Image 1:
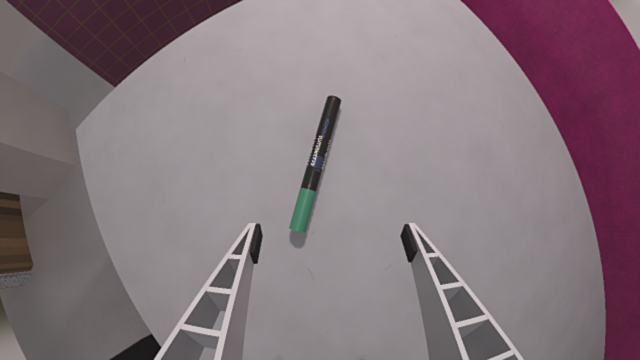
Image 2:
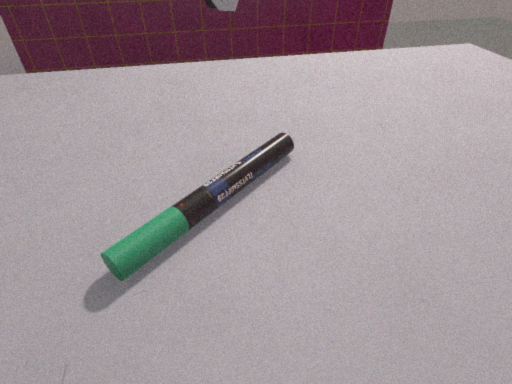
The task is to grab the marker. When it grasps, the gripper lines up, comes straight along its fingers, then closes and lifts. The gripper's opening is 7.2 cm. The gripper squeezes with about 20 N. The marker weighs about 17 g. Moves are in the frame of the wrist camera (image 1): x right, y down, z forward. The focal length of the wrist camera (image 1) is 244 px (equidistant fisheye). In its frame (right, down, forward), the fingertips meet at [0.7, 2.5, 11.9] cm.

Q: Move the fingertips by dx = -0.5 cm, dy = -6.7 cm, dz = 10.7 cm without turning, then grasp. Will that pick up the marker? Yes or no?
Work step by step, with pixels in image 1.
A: Open fingertips: [283, 135] and [359, 136]
Their height above the table: 2.4 cm
Way in: clear.
Between the pads: nothing. They close 0.6 cm to the side of it.
Answer: No
